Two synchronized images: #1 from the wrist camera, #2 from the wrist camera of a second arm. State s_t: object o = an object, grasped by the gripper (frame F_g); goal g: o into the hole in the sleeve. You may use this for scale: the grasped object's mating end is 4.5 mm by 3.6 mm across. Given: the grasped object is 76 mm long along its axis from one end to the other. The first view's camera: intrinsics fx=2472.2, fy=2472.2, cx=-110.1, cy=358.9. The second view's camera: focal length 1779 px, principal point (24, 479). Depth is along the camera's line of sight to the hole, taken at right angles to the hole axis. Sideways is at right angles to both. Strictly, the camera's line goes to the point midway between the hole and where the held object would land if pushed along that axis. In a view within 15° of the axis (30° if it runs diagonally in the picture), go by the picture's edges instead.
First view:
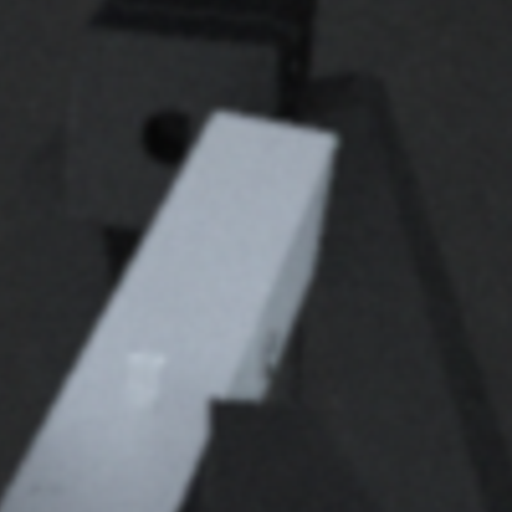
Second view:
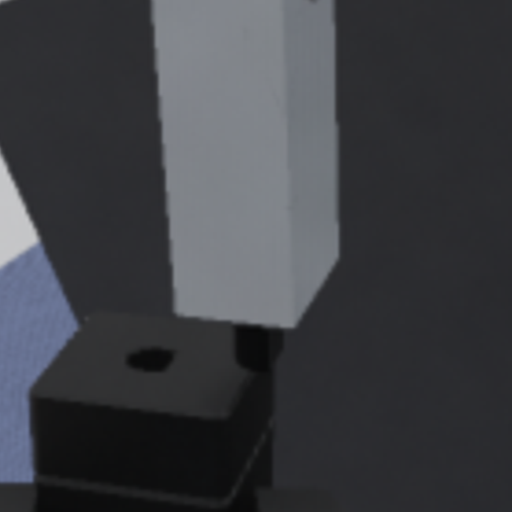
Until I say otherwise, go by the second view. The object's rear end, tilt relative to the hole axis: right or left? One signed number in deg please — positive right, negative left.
-3
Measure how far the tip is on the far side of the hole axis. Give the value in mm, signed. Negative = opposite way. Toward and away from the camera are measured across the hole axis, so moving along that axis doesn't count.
-2.7
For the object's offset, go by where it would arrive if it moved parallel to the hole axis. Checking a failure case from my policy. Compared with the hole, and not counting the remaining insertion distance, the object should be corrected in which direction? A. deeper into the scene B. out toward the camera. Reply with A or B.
A
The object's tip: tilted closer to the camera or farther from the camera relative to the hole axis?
Farther
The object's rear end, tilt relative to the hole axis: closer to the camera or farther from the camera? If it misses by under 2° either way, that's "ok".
Closer
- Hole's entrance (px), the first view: (170, 138)
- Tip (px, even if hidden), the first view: (280, 158)
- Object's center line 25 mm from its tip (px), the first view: (218, 289)
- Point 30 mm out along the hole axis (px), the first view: (96, 260)
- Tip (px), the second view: (262, 358)
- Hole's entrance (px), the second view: (154, 358)
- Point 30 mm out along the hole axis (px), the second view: (149, 9)
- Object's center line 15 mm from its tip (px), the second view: (254, 195)
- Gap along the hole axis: 1.2 mm
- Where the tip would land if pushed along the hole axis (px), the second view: (261, 371)
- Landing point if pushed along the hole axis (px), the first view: (282, 154)
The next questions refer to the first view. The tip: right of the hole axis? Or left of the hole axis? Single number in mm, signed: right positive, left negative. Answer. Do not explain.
8.9
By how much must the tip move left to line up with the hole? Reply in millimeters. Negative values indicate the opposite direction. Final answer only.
8.9
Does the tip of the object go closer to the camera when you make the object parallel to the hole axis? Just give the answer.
No
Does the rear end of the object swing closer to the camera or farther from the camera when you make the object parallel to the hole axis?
Closer
